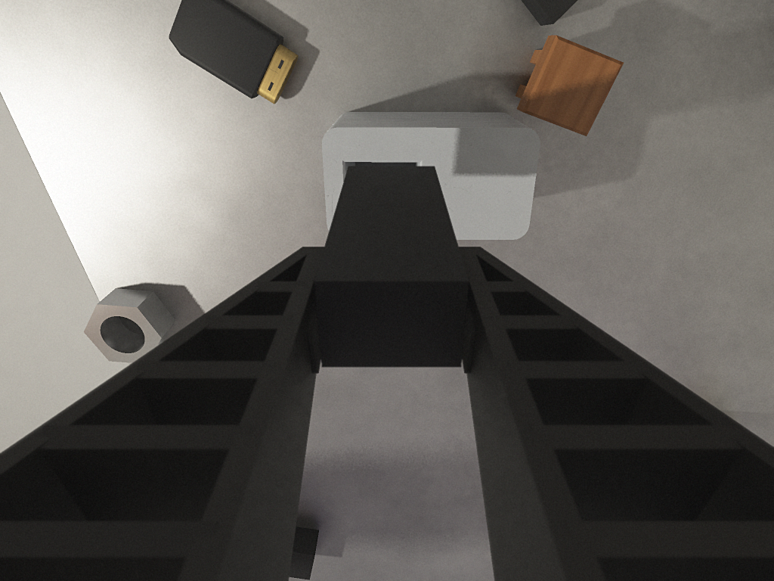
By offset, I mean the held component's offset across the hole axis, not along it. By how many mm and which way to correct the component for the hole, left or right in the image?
3.6 mm left
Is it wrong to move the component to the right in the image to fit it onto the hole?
Yes
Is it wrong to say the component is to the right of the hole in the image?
No
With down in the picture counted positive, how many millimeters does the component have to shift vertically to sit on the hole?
5.3 mm
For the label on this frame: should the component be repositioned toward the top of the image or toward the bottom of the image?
Bottom
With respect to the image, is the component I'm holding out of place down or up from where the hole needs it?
up
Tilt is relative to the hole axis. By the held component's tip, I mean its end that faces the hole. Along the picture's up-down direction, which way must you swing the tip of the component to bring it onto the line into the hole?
Downward
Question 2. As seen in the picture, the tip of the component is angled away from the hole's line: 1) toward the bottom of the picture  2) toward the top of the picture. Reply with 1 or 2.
2
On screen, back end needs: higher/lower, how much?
Higher, 2°
